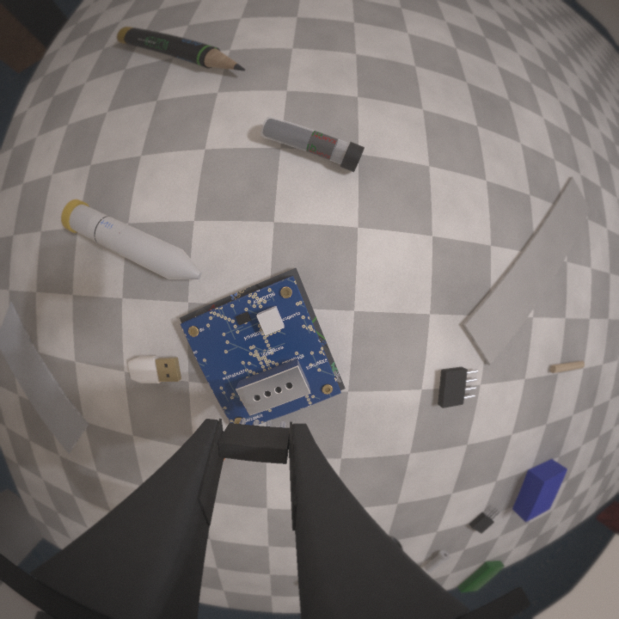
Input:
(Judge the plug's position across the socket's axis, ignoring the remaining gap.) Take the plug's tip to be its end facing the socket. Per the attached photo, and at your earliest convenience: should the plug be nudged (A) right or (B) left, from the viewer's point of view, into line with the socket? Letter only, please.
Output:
A

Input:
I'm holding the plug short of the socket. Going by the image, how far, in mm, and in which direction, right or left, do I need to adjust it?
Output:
2.4 mm, right

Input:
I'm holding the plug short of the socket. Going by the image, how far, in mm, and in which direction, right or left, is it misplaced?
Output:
2.4 mm, left

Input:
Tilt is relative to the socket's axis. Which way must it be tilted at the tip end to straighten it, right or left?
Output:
left

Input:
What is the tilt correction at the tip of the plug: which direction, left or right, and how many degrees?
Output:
Left, 5°

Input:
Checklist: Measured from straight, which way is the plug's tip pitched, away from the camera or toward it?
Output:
The tip is pitched 5° away from the camera.

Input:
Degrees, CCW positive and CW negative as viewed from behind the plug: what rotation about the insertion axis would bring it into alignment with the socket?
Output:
25°

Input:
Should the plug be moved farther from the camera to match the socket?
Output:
No

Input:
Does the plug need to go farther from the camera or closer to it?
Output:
Closer to the camera, by 5.8 mm.

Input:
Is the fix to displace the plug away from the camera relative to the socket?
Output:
No
